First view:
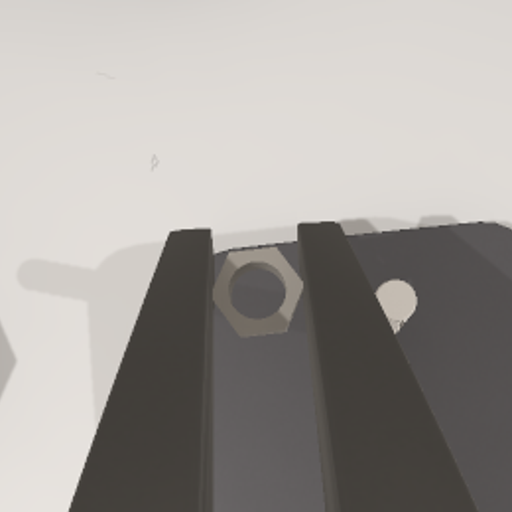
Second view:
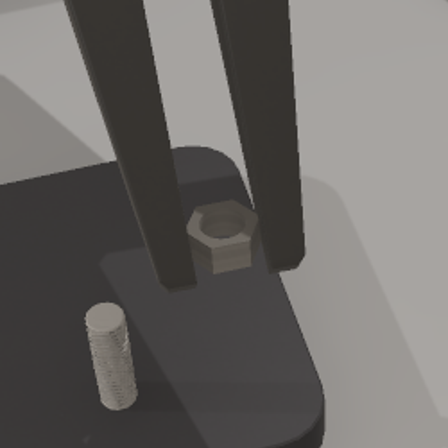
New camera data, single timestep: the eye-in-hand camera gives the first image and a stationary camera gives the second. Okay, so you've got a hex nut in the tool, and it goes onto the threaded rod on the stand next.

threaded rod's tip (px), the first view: (396, 299)
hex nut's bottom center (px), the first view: (258, 296)
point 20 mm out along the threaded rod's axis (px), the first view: (425, 256)
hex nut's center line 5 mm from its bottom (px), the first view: (257, 290)
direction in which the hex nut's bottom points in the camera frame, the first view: [0.06, 0.13, 0.99]
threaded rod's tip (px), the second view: (104, 316)
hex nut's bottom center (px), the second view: (224, 250)
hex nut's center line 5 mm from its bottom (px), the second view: (222, 224)
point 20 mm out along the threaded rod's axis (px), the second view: (87, 221)
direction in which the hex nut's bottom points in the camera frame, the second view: [0.05, 0.75, 0.66]
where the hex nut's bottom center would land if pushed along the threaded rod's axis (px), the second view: (227, 290)
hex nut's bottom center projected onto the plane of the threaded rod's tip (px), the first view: (260, 312)

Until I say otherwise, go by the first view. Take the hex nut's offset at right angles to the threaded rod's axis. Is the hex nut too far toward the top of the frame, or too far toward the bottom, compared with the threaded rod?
Too far toward the bottom

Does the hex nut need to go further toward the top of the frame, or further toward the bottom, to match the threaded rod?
Further toward the top

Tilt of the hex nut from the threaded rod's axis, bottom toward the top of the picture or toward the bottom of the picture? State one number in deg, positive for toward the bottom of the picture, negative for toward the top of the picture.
-6

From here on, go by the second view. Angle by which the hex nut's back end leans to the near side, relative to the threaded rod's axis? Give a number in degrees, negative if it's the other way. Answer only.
-6

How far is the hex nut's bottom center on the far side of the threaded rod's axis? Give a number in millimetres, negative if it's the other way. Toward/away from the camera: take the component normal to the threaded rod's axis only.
2
